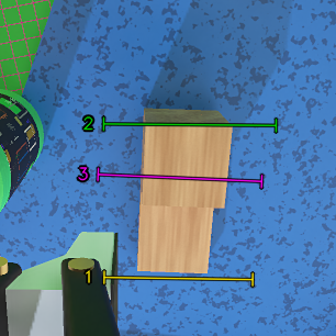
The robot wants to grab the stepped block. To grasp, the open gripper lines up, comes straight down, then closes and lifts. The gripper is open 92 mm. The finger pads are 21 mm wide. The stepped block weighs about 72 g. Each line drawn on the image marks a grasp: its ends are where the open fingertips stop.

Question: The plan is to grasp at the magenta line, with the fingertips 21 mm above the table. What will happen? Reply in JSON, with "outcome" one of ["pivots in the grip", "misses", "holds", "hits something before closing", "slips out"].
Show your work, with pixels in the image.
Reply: Open fingertips: [98, 174] and [261, 181]
Way in: clear.
The fingers overlap it by 26 mm from their tips.
Width at the pads: 42 mm
Once gripped, the pads press on it head-on.
Weight: about 72 g
Center of mass: [179, 177], 2 mm horizontally from the middle of where it's gripped
The pads can hold that.
Answer: {"outcome": "holds"}
